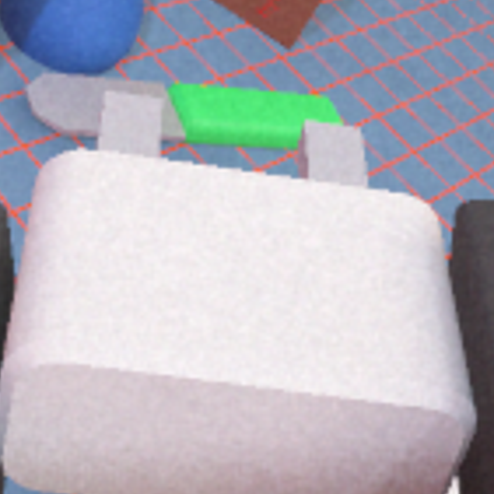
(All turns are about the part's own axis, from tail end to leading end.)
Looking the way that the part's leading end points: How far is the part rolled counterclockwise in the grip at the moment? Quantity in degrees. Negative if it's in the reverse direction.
-11
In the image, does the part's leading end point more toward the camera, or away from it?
away
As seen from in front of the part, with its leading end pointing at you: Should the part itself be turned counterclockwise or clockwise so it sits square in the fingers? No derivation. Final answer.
clockwise
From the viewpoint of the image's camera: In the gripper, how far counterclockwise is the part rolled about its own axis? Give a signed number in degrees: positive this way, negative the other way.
-11
